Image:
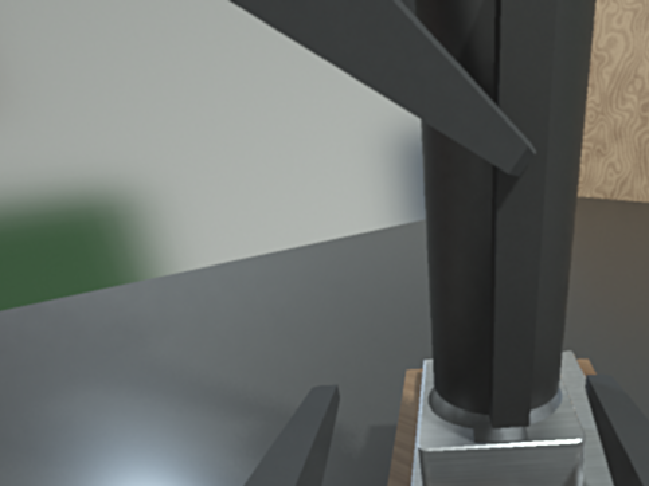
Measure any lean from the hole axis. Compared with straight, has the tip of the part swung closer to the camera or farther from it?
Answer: farther

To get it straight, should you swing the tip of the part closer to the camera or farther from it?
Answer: closer

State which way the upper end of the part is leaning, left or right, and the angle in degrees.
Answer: Right, 3 degrees

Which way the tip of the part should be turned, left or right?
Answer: It should be turned to the right.

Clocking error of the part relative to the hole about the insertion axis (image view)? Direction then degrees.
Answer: CCW 5 deg

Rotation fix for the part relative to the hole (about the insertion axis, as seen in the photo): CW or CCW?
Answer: CW

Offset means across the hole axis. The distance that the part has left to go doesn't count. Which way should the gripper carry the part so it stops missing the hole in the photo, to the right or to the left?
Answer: It should carry it to the left.

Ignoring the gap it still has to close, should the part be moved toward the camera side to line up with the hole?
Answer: No
